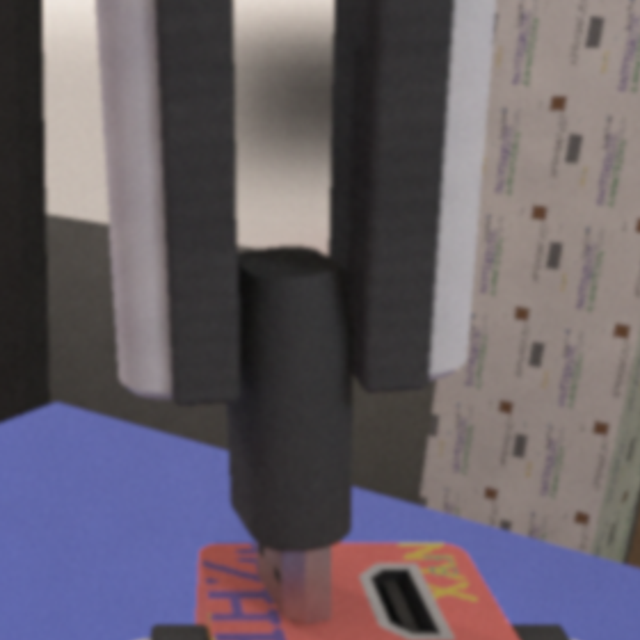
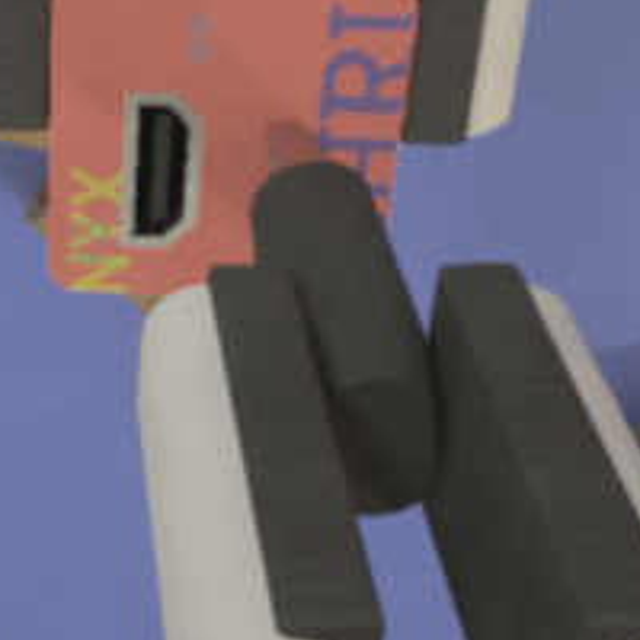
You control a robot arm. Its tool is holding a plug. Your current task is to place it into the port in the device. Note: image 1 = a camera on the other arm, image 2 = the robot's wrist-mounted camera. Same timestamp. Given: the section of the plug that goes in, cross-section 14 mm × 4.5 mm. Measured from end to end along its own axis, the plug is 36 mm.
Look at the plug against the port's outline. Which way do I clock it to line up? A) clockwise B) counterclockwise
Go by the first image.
A
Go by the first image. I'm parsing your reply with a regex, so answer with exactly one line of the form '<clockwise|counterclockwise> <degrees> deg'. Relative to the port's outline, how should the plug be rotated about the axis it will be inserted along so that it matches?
clockwise 8 deg
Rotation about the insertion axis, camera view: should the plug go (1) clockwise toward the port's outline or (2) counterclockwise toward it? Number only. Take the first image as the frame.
1
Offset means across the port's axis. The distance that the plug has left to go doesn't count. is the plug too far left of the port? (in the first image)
yes
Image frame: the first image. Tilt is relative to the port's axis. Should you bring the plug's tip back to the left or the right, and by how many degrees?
The left, 5°
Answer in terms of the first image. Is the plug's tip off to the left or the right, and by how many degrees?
The right, 5°
